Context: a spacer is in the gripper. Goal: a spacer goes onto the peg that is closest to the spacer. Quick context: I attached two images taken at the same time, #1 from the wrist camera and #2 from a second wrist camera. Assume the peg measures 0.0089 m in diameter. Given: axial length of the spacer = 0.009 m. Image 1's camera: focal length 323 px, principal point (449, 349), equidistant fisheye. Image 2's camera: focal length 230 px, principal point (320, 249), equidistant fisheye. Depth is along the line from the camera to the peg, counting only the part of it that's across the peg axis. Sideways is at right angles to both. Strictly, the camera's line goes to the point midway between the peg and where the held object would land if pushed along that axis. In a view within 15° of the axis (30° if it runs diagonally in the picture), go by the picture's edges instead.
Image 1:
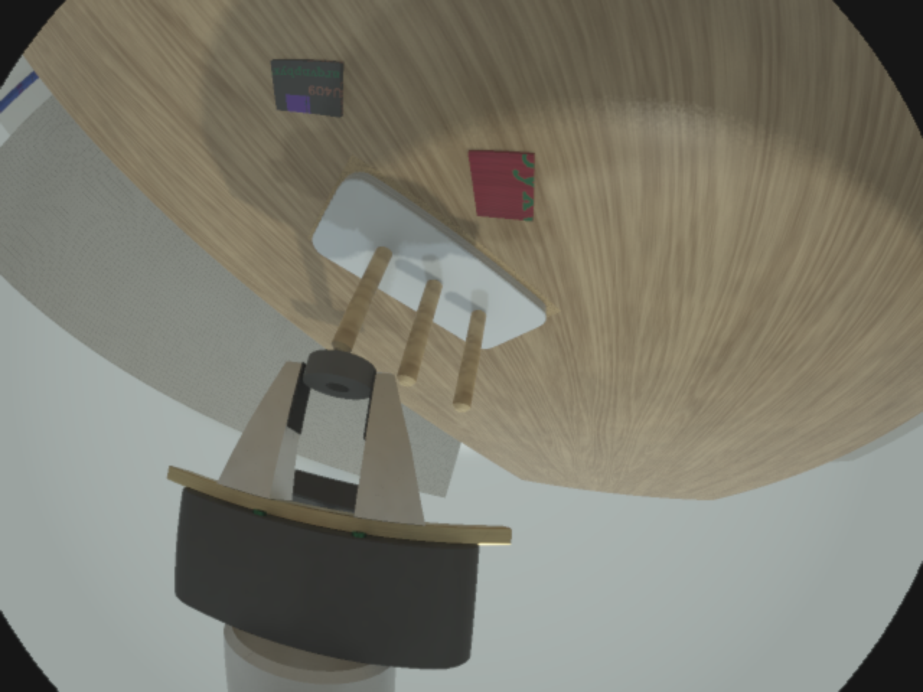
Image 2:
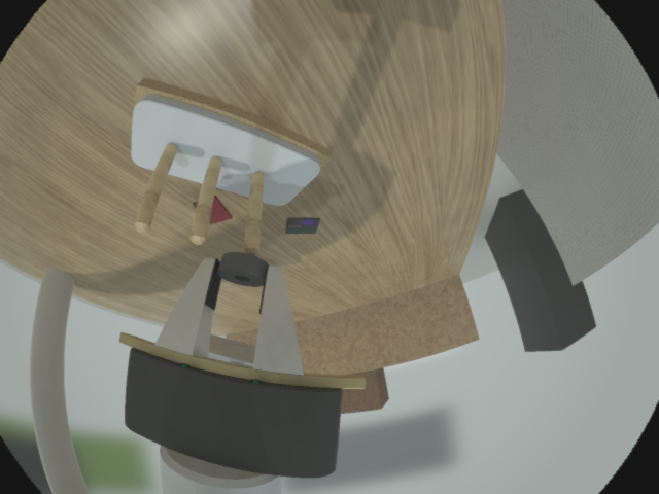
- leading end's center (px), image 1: (342, 365)
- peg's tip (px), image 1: (339, 351)
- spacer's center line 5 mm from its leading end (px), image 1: (339, 377)
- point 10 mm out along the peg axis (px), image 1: (330, 373)
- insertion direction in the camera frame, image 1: [0.20, -0.84, 0.51]
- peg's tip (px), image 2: (251, 254)
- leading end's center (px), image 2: (245, 262)
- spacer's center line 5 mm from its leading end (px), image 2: (243, 271)
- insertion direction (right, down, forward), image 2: [-0.06, -0.92, 0.40]
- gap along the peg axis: 5.4 mm
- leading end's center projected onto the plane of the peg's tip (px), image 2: (246, 253)
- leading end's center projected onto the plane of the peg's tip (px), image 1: (346, 353)
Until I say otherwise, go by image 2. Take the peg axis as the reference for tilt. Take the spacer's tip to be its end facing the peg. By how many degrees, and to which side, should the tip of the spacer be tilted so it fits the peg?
8.2° to the left
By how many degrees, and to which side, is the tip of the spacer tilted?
8.2° to the right
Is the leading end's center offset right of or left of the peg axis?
left
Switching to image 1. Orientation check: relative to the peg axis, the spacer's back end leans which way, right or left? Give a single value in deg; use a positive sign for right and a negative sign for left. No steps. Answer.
8.3
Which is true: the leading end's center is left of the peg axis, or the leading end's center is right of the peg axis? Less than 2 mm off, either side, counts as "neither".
right
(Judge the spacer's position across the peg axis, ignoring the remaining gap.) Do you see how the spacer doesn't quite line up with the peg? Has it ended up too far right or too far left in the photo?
It's ended up too far right.
